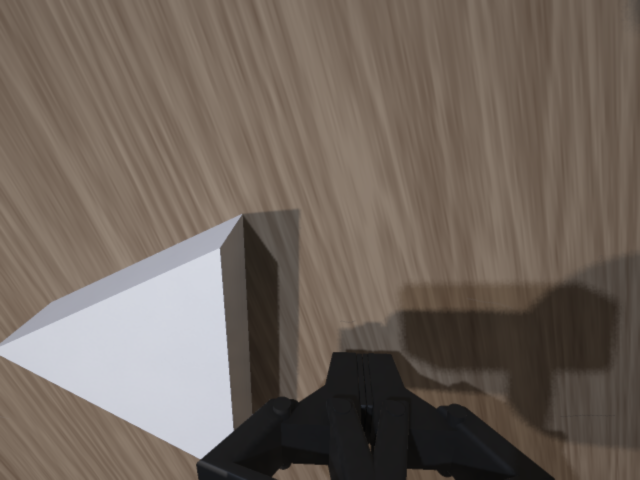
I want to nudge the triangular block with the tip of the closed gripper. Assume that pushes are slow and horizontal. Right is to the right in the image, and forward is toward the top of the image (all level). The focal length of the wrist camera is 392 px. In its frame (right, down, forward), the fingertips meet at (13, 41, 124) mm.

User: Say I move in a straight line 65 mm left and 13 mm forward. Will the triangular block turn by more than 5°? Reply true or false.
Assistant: false

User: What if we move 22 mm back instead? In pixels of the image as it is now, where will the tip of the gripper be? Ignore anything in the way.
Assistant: (358, 421)

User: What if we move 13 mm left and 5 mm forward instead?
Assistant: (318, 357)

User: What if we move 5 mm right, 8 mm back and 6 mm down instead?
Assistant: (373, 376)

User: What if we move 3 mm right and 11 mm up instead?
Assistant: (373, 398)
